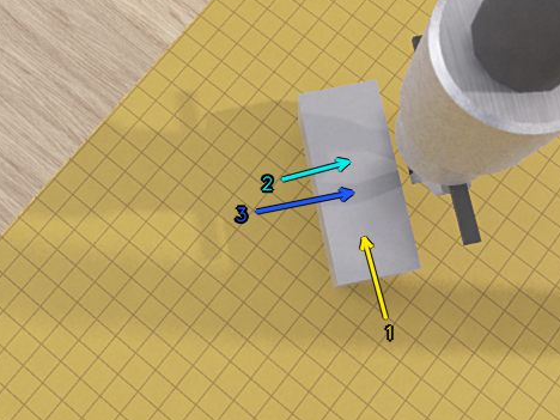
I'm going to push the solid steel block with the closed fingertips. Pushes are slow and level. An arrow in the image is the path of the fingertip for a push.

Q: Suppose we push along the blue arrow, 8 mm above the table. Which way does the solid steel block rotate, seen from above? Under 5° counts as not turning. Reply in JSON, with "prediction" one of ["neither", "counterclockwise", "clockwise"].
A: {"prediction": "neither"}
